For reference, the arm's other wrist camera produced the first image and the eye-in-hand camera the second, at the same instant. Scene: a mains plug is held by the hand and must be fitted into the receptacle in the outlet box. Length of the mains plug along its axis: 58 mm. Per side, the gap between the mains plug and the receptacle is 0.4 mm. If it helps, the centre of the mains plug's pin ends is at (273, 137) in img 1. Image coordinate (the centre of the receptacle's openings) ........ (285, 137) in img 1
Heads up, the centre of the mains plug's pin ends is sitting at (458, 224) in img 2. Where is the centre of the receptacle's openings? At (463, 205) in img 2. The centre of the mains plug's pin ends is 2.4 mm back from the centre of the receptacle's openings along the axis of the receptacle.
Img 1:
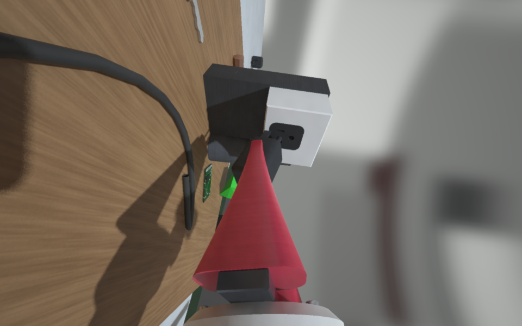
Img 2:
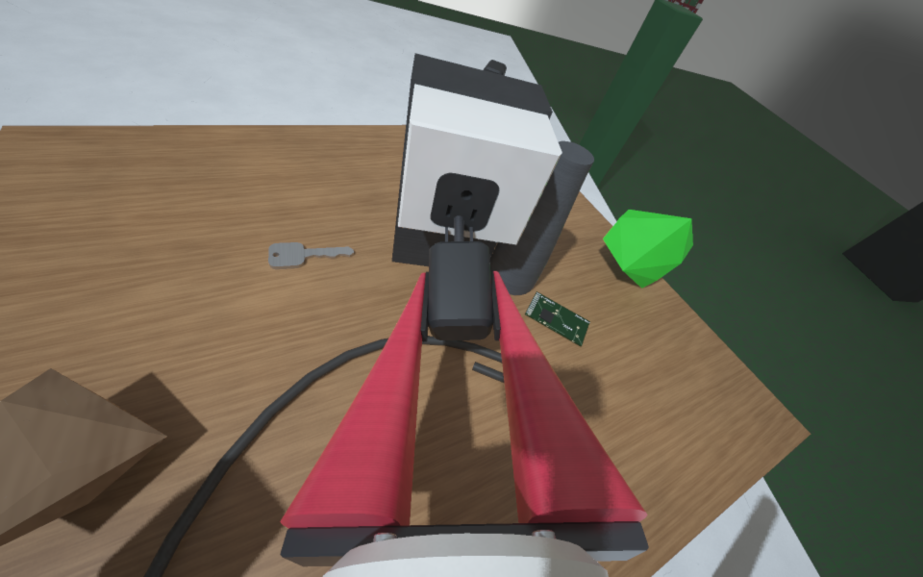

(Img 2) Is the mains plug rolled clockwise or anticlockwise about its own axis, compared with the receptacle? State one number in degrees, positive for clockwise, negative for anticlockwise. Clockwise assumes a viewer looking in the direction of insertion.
-13.7

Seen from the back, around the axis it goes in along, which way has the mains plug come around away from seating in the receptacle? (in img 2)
Counterclockwise

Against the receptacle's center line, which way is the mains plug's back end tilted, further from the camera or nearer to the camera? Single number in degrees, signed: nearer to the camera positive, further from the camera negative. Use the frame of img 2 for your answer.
-15.6

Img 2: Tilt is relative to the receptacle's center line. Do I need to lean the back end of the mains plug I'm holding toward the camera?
Yes.

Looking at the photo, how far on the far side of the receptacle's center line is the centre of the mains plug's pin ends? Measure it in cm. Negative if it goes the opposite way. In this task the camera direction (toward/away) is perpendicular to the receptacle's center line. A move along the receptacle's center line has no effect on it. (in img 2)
1.03

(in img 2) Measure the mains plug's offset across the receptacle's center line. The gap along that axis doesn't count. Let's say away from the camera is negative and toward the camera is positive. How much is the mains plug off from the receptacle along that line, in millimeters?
-10.3 mm

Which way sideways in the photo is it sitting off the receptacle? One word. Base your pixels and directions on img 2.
left
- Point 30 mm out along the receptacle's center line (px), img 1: (284, 159)
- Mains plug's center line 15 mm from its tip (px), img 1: (268, 147)
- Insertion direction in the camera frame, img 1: [0.11, -0.71, 0.69]
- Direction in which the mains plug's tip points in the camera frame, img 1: [0.38, -0.68, 0.62]
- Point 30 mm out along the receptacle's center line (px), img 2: (466, 248)
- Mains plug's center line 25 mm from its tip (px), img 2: (459, 268)
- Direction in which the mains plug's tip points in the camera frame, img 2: [-0.02, -0.92, 0.39]
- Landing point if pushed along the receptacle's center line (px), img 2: (458, 221)
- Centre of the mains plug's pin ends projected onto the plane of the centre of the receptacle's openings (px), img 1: (273, 135)

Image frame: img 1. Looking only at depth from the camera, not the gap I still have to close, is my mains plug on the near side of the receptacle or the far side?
It's on the near side.
